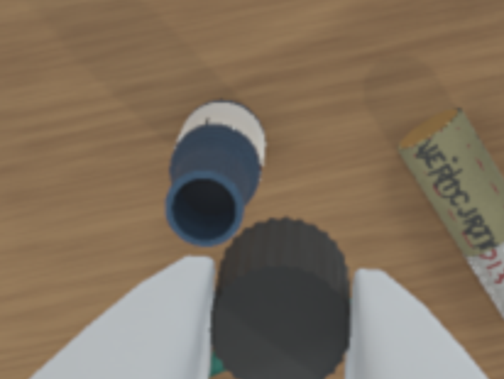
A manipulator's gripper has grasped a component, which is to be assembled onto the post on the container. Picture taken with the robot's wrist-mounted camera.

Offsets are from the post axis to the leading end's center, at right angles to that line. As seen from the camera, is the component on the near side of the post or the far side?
near
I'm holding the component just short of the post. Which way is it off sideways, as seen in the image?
Right.
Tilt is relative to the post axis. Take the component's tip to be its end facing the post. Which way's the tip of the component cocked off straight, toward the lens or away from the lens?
Toward
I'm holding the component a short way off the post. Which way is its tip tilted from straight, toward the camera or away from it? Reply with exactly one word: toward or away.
toward
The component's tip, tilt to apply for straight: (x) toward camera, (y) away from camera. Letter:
y
